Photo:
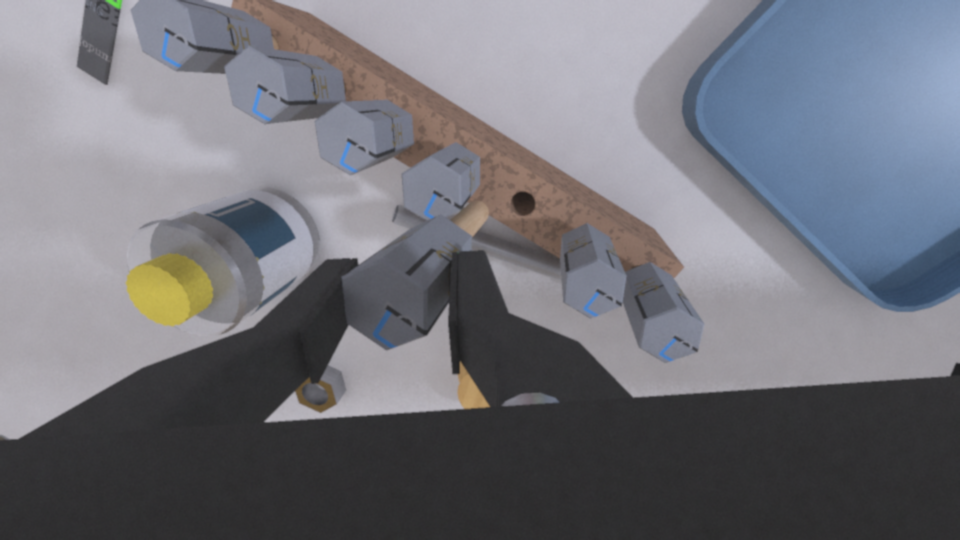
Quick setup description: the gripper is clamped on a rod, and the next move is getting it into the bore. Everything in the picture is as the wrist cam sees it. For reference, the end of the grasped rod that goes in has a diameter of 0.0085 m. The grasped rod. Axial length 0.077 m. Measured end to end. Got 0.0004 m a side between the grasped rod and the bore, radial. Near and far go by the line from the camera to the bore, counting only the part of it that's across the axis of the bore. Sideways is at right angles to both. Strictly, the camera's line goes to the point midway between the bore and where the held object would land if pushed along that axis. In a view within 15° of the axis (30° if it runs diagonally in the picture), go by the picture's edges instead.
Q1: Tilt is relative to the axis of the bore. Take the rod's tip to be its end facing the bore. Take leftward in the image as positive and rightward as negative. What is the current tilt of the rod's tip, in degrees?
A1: -4°
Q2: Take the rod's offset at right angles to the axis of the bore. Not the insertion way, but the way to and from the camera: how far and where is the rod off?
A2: 6.4 mm too far from the camera
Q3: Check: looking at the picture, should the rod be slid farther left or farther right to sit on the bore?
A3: Farther right
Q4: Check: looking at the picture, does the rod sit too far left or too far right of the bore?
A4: Too far left
